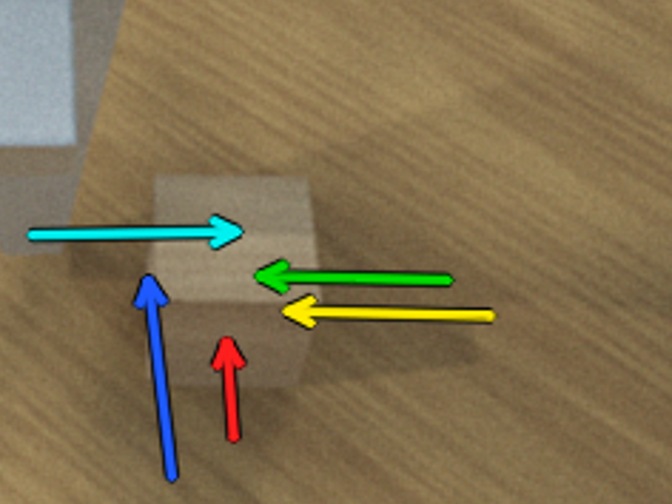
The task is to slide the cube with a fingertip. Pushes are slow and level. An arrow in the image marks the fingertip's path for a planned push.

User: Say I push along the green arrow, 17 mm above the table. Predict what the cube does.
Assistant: It slides along with almost no turn.
